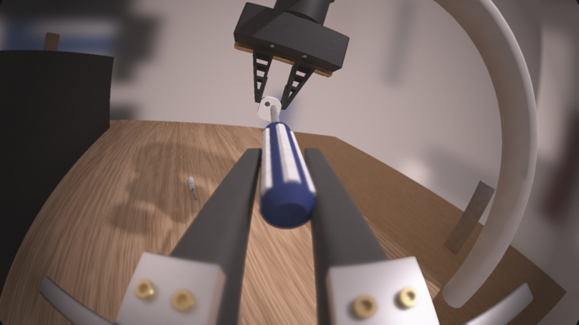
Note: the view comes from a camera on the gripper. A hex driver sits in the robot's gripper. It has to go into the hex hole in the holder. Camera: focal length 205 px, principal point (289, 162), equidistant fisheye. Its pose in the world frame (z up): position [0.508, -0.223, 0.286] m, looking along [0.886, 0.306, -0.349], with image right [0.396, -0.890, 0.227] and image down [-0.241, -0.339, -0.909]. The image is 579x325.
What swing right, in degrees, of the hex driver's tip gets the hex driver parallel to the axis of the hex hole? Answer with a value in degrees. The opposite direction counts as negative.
-1.8
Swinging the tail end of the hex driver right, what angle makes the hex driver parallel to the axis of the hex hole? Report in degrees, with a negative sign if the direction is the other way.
+1.8
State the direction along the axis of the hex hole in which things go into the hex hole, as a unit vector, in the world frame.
[0.85, 0.53, 0.02]
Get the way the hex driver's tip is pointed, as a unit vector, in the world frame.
[0.85, 0.51, 0.07]
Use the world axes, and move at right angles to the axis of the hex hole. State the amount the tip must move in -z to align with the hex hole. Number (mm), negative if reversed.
+1
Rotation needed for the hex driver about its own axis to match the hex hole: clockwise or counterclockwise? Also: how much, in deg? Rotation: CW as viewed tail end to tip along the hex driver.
Hard to tell from this view: somewhere between 12.0° clockwise and 31.0° counterclockwise. I'd look again from closer, or from another side.
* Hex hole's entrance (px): (267, 104)
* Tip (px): (273, 107)
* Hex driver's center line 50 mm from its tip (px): (275, 121)
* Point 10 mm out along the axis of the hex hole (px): (267, 105)
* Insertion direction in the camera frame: [-0.13, -0.41, 0.90]
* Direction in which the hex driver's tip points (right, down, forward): [-0.10, -0.45, 0.89]
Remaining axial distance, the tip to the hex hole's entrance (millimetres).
Hard to tell from nearly end-on: about 10 to 32 mm. A look from the side would help.
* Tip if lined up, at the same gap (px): (268, 107)
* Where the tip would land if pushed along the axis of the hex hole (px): (271, 104)
